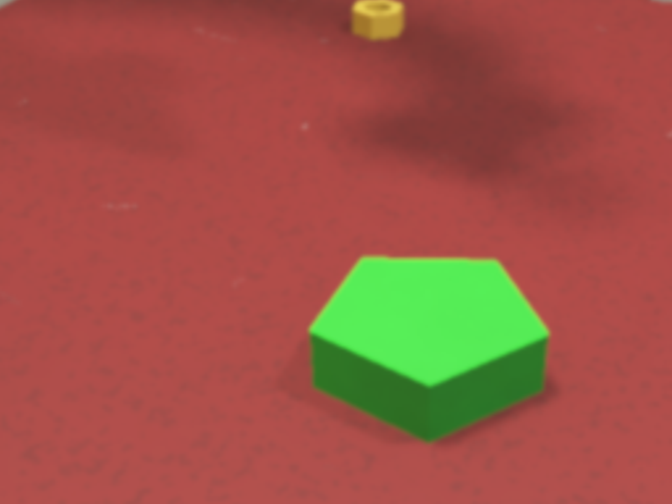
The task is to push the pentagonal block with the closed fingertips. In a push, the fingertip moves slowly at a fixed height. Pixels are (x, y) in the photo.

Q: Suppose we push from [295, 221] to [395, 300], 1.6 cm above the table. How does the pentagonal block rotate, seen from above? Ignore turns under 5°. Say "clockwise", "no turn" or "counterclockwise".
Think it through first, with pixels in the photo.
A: In the photo, it goes mostly right.
The center of mass is at [428, 339]. Projected to the push's height, it's at [429, 326].
The push's line passes through the center of mass.
Pushing right, through the center of mass, slides it with almost no turn.
Answer: no turn
